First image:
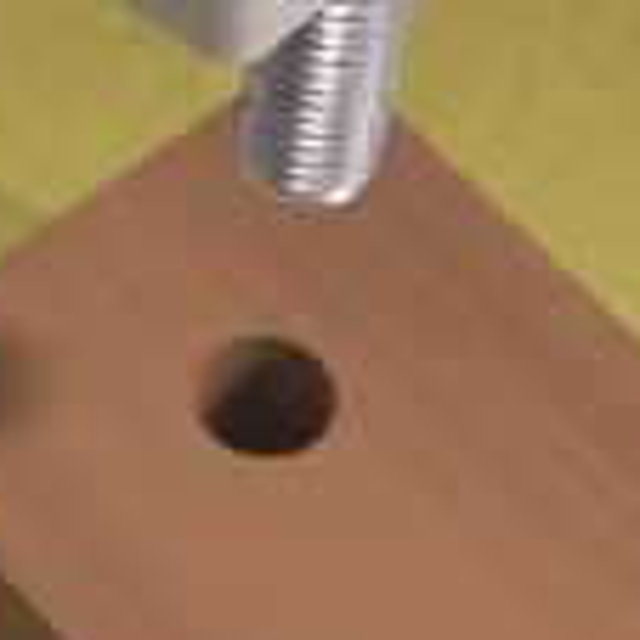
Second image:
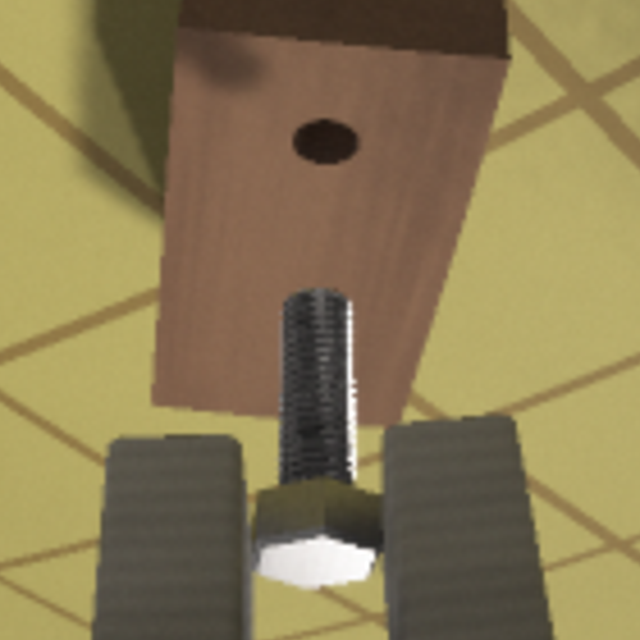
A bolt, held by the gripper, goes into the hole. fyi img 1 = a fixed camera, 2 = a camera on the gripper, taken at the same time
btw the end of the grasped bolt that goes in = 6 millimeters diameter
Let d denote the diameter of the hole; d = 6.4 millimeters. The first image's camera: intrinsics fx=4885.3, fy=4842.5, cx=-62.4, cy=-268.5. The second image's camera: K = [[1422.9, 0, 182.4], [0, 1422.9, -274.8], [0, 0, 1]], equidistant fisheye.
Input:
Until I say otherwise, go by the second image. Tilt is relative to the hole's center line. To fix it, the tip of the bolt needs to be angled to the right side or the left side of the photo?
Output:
It needs to be angled to the right side.
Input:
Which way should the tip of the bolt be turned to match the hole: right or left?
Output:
Right
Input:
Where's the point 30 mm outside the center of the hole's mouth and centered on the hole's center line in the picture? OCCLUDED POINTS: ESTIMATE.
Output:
[309, 413]
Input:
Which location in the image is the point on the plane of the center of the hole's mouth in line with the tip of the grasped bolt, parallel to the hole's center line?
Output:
[325, 143]
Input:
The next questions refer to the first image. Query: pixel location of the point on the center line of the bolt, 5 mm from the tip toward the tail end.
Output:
[319, 77]
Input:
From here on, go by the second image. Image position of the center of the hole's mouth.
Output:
[325, 142]
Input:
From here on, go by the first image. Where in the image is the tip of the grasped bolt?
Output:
[304, 151]
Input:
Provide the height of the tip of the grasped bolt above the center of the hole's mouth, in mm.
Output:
18.9 mm
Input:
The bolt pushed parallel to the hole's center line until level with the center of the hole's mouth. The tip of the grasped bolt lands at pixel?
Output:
[267, 398]
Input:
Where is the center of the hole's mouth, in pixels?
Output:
[264, 396]
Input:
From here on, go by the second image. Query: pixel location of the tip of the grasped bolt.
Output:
[316, 305]
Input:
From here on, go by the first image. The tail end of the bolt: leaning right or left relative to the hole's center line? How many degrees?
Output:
Right, 2 degrees
